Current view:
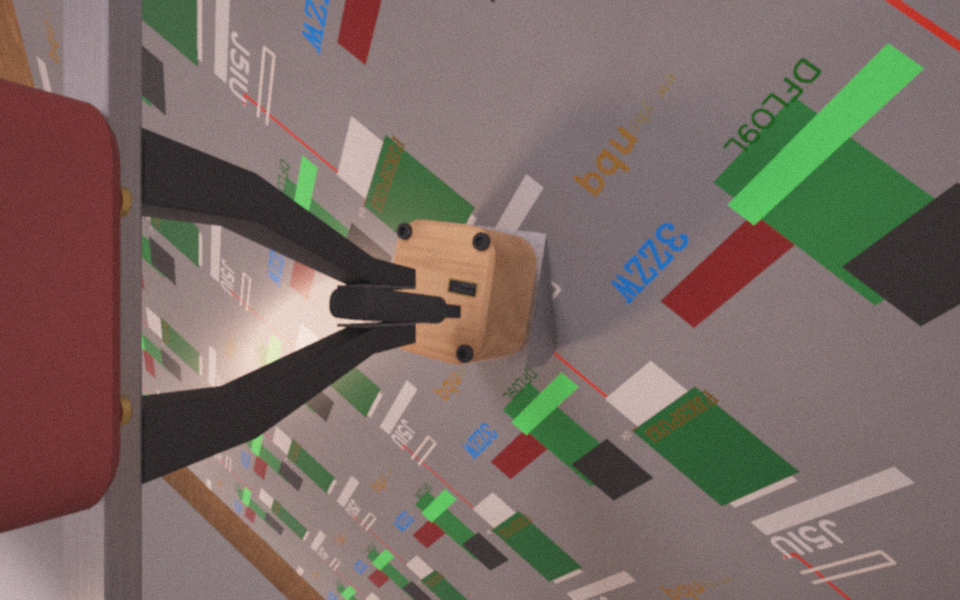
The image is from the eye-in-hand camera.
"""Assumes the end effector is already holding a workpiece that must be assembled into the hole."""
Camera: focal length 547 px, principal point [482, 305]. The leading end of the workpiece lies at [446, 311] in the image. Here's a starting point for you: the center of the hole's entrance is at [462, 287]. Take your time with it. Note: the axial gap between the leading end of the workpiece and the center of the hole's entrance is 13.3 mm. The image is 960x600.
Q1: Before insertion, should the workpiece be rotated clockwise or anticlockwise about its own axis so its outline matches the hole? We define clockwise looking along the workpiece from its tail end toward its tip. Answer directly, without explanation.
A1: Clockwise

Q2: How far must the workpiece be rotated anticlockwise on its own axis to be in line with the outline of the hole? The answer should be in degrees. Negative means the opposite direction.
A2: -10

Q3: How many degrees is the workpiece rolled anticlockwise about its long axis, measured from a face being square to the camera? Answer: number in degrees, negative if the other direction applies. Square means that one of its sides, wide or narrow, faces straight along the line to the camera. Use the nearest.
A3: 4

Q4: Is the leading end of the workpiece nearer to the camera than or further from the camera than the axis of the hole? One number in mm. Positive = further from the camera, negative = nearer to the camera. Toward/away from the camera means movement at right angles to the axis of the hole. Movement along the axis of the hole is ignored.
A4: -2.6

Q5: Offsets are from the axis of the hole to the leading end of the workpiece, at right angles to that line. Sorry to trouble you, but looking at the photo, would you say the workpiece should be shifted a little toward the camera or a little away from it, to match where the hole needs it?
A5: away

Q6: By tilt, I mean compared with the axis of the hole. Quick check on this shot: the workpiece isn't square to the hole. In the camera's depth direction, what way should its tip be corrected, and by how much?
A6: Toward the camera, 2°

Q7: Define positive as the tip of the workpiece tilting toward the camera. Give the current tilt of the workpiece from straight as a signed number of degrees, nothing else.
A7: -2

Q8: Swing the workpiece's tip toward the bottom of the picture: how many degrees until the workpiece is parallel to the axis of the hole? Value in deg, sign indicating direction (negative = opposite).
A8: -3

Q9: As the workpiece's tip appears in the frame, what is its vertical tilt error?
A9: Tip tilted down

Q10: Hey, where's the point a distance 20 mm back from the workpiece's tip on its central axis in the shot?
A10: [411, 308]

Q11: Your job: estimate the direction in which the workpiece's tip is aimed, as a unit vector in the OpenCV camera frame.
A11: [0.49, 0.06, 0.87]

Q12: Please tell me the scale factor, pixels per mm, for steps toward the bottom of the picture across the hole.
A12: 2.7

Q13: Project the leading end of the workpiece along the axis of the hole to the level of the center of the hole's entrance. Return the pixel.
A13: [467, 311]

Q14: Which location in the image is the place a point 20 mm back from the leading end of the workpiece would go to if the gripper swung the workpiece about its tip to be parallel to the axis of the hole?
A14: [408, 312]
